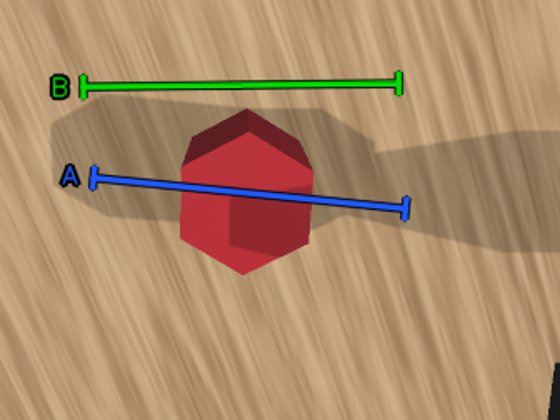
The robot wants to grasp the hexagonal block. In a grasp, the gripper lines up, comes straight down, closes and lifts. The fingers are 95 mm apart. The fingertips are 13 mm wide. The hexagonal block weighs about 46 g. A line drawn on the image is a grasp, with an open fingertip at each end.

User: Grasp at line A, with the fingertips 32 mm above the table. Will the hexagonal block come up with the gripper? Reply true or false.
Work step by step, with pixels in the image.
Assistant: Open fingertips: (93, 177) and (405, 208)
Way in: clear.
The fingers overlap it by 9 mm from their tips.
Width at the pads: 37 mm
Once gripped, the pads press on it head-on.
Weight: about 46 g
Center of mass: (245, 185), 1 mm horizontally from the middle of where it's gripped
The pads can hold that.
Answer: true
